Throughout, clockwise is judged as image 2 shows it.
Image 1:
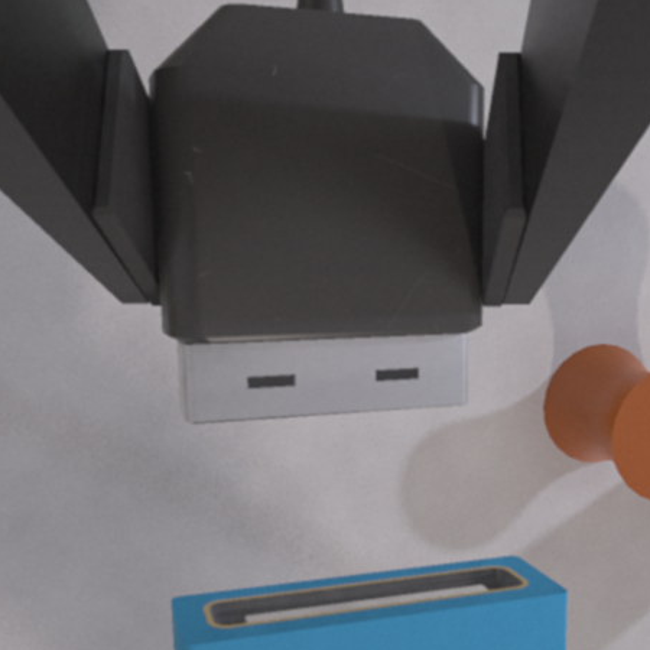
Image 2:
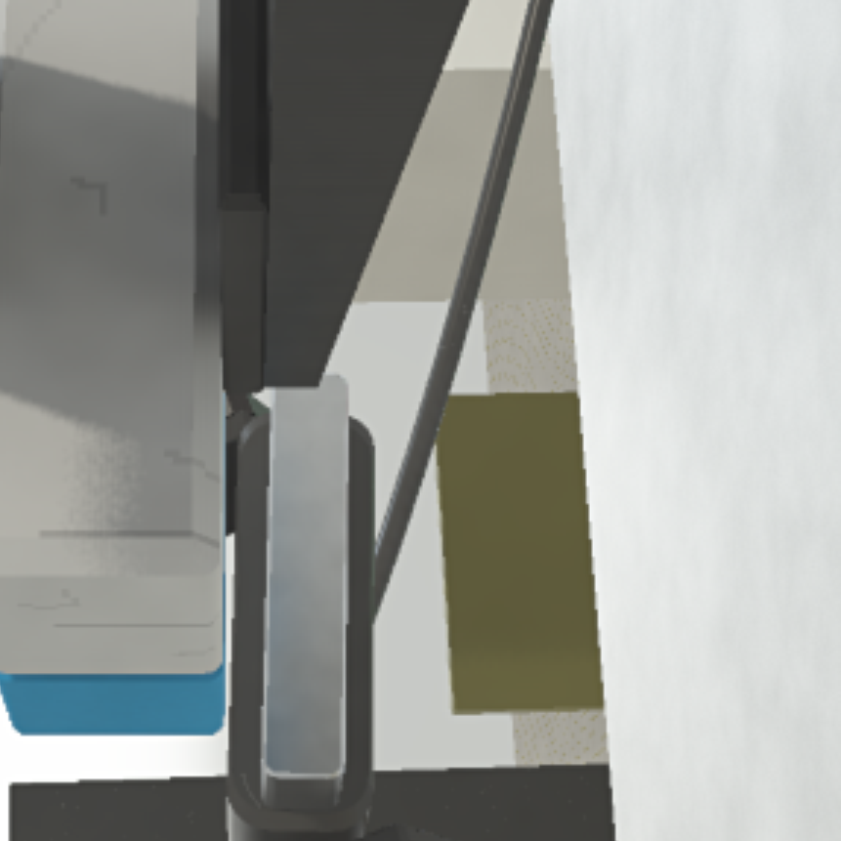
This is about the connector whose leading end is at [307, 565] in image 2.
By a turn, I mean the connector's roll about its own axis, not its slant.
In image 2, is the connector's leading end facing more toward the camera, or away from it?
Toward
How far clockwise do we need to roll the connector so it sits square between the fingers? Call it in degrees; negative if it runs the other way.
-20.1
